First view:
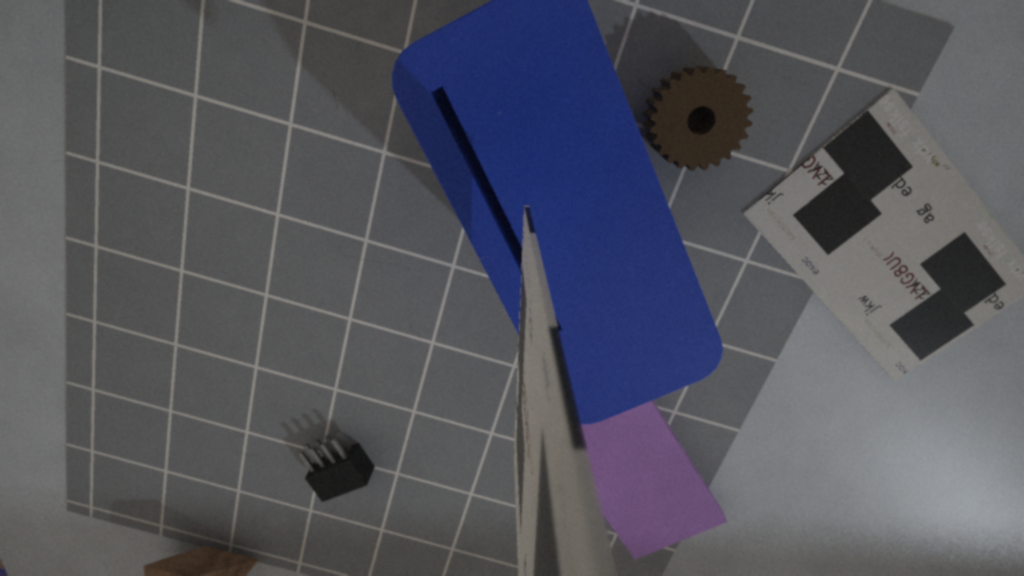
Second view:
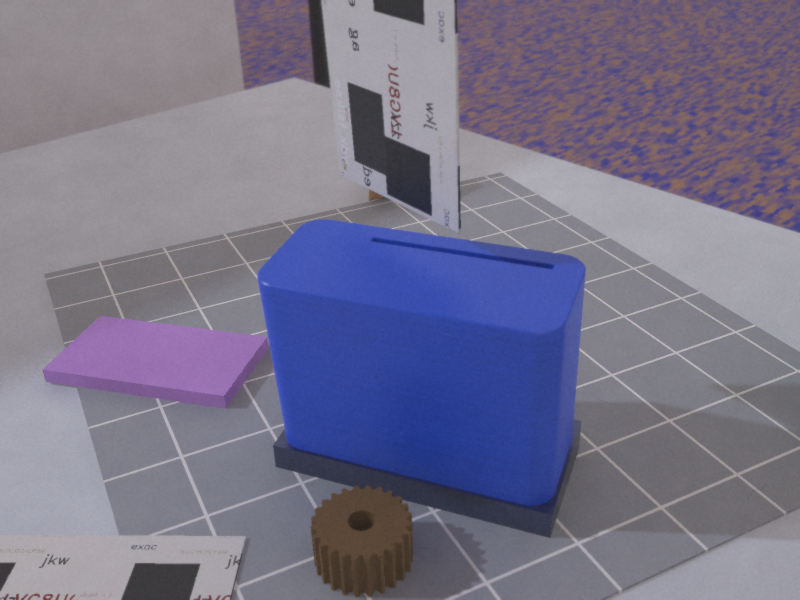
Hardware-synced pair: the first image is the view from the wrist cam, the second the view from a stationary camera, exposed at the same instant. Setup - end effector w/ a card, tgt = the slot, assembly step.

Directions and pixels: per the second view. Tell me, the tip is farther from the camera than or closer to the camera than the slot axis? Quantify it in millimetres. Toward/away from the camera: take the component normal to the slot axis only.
13.5 mm farther
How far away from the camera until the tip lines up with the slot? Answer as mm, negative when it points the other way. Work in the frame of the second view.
-13.5
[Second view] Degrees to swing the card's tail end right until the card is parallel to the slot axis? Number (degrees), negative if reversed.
0.0
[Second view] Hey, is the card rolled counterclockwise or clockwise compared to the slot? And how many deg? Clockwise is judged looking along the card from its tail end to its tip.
27.5 deg clockwise
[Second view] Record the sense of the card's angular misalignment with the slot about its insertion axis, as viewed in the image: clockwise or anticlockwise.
clockwise
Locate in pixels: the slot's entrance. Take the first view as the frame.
(501, 219)
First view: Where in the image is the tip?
(520, 340)
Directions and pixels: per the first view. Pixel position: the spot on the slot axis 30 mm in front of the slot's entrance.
(501, 263)
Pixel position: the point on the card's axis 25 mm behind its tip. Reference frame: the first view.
(526, 406)
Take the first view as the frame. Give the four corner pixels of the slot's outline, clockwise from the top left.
(430, 91), (442, 85), (562, 329), (552, 334)
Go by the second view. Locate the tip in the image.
(396, 201)
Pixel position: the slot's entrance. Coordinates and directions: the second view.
(459, 252)
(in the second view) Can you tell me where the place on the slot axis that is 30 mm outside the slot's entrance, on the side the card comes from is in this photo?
(457, 158)
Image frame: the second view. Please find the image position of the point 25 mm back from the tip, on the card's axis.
(391, 123)
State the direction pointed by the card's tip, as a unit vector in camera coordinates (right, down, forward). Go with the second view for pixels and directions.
[0.06, 0.82, 0.57]
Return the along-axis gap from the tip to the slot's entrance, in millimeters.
10.3
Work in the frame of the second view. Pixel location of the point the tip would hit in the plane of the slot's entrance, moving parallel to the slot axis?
(398, 231)
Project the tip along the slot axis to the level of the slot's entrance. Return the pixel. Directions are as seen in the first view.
(519, 319)
